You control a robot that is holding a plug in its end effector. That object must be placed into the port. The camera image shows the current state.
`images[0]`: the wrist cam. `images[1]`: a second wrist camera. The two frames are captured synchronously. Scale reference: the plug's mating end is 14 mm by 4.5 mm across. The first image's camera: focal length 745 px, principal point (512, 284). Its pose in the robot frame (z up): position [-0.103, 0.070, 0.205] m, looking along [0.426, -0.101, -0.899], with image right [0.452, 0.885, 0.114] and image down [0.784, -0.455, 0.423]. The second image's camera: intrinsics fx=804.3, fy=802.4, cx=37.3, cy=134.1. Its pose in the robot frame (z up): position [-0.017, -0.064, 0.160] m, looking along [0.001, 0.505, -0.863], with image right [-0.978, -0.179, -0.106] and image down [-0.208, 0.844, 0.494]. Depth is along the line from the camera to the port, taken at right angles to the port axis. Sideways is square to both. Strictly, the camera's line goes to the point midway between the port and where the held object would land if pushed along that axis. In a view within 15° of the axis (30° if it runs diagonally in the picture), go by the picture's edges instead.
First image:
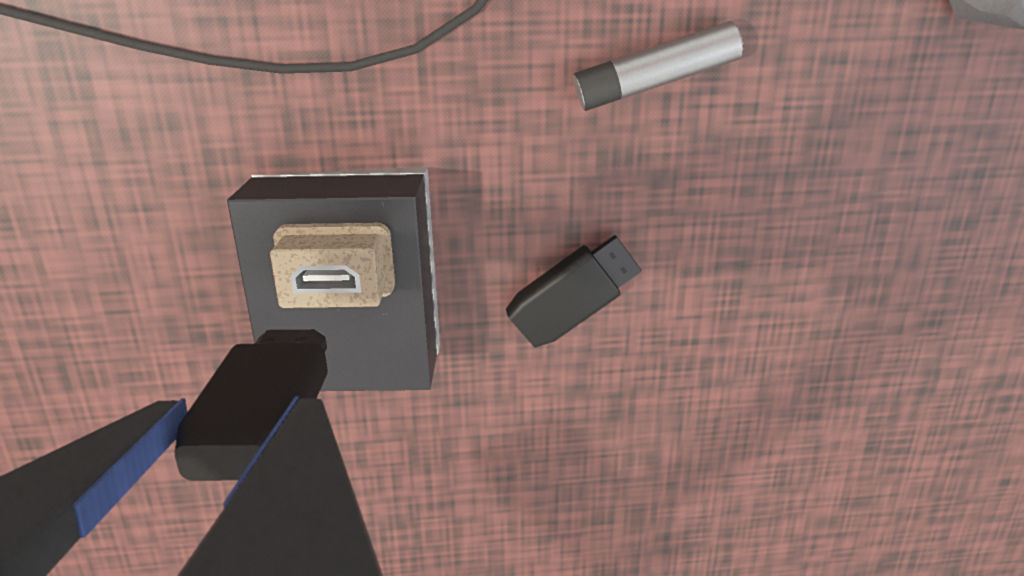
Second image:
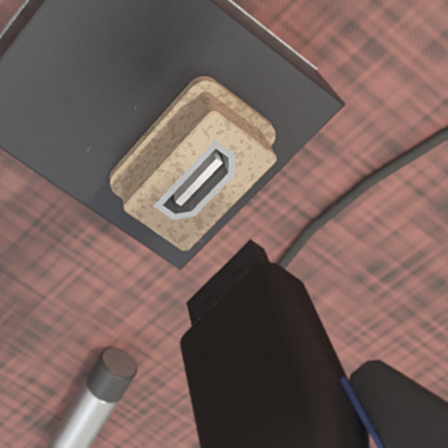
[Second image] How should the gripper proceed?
It's lined up and straight, so guide it straight in.
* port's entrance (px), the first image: (325, 279)
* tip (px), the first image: (292, 338)
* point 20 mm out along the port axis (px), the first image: (304, 317)
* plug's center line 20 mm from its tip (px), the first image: (262, 392)
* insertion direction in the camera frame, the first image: [0.01, -0.43, 0.90]
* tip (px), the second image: (228, 278)
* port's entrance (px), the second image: (199, 184)
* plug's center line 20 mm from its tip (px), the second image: (258, 369)
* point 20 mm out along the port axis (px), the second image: (217, 243)
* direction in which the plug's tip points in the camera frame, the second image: [0.03, -0.41, 0.91]
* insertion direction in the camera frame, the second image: [0.03, -0.41, 0.91]
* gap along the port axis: 29.4 mm
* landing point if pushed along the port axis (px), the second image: (199, 185)
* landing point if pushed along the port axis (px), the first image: (325, 279)
